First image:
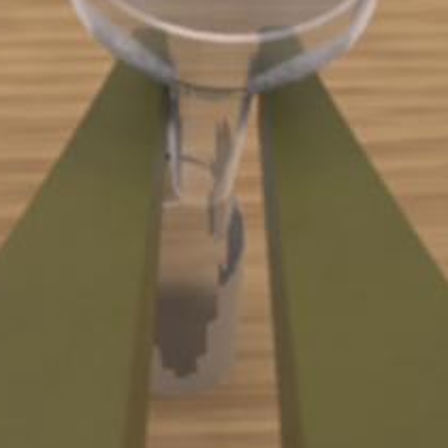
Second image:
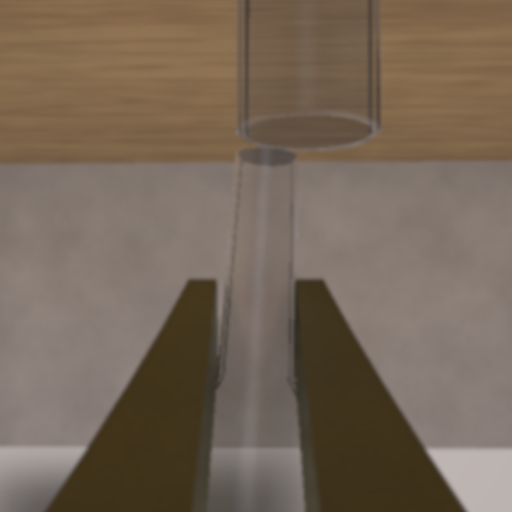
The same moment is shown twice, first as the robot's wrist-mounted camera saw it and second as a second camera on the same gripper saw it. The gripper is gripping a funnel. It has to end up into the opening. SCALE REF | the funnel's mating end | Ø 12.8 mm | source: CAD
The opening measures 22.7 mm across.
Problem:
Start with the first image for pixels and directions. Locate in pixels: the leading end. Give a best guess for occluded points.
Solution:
[202, 179]
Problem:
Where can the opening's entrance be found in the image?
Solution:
[160, 144]
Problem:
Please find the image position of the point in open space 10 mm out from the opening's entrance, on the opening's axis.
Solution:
[157, 117]
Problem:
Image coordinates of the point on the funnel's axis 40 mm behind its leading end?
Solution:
[214, 49]
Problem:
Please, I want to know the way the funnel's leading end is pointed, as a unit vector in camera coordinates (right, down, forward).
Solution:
[-0.05, 0.52, 0.85]
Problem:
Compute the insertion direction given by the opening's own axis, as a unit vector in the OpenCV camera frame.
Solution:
[0.00, 0.52, 0.86]
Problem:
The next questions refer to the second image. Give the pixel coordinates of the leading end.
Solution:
[267, 155]
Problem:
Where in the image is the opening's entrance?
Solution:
[308, 133]
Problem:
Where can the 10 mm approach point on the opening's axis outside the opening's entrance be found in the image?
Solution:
[308, 188]
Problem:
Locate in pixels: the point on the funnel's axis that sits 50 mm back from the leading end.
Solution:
[251, 455]
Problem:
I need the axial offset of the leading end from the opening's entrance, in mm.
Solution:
6.4 mm
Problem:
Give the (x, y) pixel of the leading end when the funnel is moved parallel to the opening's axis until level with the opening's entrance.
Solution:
[267, 117]
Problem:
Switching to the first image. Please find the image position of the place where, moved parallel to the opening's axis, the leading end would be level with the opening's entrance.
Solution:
[202, 195]
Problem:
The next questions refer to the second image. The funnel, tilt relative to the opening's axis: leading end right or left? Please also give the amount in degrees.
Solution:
right, 3°
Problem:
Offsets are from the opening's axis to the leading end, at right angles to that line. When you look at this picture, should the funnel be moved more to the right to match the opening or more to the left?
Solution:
right
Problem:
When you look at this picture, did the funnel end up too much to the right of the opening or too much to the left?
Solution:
left
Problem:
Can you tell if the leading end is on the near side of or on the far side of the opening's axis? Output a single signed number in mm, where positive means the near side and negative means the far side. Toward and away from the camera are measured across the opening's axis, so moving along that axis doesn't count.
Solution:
10.3
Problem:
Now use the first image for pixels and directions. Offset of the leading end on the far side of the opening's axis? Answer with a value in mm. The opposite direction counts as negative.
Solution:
-10.6
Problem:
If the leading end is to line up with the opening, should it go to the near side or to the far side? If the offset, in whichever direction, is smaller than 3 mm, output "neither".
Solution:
far side
